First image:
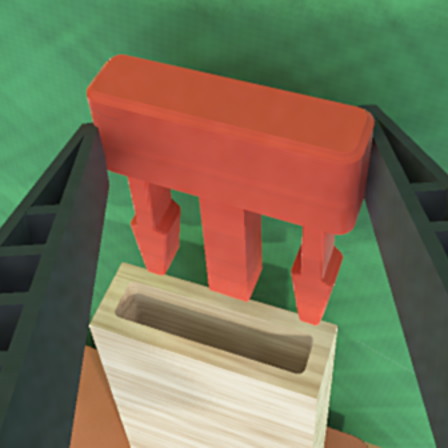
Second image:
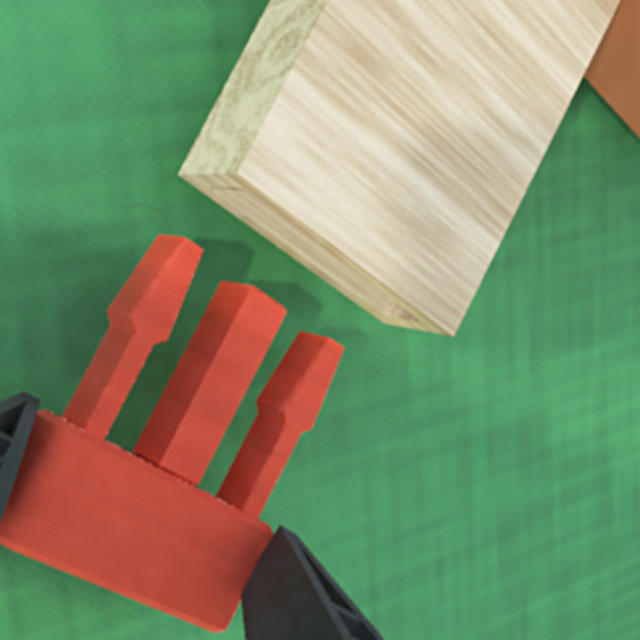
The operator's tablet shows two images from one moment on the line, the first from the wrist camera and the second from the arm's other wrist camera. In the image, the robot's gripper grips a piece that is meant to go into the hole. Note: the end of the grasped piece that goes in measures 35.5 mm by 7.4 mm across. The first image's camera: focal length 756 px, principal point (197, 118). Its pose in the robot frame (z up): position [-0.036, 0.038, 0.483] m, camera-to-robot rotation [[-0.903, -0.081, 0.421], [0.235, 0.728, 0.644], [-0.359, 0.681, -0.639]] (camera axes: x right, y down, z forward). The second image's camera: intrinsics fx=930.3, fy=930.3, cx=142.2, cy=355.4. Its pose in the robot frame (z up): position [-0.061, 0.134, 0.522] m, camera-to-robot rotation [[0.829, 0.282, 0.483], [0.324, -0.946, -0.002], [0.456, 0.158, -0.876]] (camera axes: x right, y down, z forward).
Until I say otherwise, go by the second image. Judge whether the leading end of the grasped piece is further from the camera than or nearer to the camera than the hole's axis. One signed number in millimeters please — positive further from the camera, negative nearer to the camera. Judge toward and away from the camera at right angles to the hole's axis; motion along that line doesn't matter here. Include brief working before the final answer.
The second image: leading end at (254, 293), hole at (320, 257)
The first image: leading end at (236, 280), hole at (211, 325)
Let g be the gap along the axis, d the offset away from the second image's camera, and s the offset to the right in the second image
s ≈ -5.7 mm
In the second image it looks 8.3 mm out along the axis: 0.97 g + 0.26 d + 0.01 s = 8.3
In the first image it looks 7.1 mm out along the axis: 0.49 g + 0.86 d - 0.12 s = 7.1
Solving: g = 7.8 mm, d = 3.0 mm
Final answer: 3.0

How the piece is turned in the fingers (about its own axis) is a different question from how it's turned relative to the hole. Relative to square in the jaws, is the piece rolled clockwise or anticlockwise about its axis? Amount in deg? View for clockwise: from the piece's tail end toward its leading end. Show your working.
Across its leading end, its midline runs from (170, 235) to (329, 344)
Square in the fingers, that would run from (154, 237) to (353, 348)
So it's rolled about 24° clockwise
Final answer: 24° clockwise

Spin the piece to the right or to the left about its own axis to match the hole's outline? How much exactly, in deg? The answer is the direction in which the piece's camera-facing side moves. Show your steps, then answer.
Across its leading end, its midline runs from (170, 235) to (329, 344)
Matched to the hole, that would run from (168, 235) to (331, 345)
So it's rolled about 2° to the right
Final answer: 2° left
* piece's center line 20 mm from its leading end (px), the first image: (231, 210)
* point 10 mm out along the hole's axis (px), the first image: (208, 295)
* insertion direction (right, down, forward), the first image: [0.07, 0.70, 0.71]
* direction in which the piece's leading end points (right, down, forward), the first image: [0.07, 0.70, 0.71]
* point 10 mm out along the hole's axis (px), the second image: (286, 322)
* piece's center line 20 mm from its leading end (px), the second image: (188, 422)
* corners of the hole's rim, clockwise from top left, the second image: (207, 187), (241, 187), (423, 323), (384, 316)
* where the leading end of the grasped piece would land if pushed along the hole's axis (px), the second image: (280, 244)
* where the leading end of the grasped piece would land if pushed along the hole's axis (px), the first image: (237, 303)
